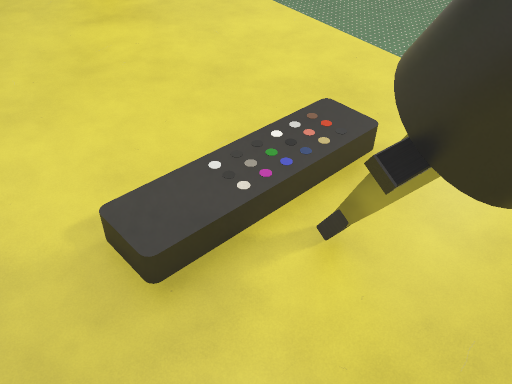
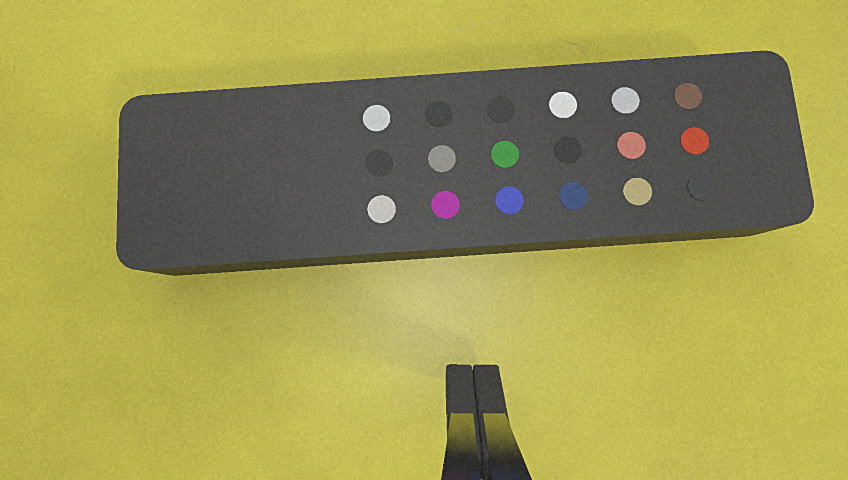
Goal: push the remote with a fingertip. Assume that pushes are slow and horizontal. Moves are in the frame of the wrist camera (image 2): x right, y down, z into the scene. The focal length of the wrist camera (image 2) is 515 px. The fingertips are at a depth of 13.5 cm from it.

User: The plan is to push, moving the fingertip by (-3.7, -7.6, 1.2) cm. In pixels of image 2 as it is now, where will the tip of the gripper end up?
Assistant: (336, 100)

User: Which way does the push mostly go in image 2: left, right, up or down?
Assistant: up

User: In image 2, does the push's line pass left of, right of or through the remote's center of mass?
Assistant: Left of it

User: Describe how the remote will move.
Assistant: It slides, and turns clockwise by about 30° (seen from above).

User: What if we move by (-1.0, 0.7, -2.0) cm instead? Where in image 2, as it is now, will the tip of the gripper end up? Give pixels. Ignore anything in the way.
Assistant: (437, 432)
